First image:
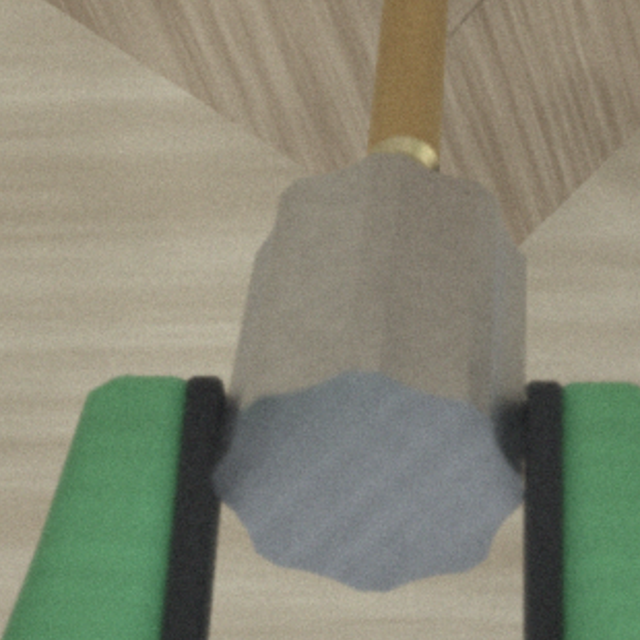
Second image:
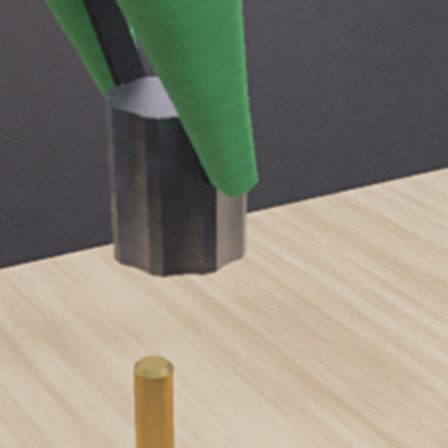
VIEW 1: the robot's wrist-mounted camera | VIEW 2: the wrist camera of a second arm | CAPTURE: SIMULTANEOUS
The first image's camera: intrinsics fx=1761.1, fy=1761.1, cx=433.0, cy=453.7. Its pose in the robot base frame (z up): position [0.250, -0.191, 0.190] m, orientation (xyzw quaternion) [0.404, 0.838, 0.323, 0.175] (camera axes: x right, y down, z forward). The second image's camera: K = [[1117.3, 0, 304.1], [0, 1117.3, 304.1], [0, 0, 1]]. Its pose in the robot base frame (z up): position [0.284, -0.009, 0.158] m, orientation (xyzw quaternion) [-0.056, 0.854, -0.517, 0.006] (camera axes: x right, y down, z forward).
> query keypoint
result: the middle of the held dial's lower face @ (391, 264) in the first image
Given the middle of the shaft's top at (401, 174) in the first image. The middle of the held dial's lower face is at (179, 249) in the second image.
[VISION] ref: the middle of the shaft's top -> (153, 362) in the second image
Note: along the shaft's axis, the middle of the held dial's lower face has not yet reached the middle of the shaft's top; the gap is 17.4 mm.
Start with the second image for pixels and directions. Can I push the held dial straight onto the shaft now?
No. Shift the held dial 3.9 mm to the left and 1.7 mm nearer to the camera. Then slide it straight on.
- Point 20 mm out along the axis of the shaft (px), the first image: (389, 334)
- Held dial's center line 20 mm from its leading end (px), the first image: (370, 463)
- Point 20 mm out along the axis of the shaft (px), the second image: (151, 237)
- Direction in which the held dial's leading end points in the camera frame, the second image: [-0.03, 0.89, 0.46]
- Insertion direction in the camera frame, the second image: [-0.05, 0.88, 0.47]
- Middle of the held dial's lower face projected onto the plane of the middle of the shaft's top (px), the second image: (179, 356)
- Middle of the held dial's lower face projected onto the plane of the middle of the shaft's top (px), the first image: (402, 128)

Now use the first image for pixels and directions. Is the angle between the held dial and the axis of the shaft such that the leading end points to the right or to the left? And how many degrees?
Right, 1°

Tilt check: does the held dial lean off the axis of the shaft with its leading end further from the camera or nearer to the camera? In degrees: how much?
Nearer, 1°
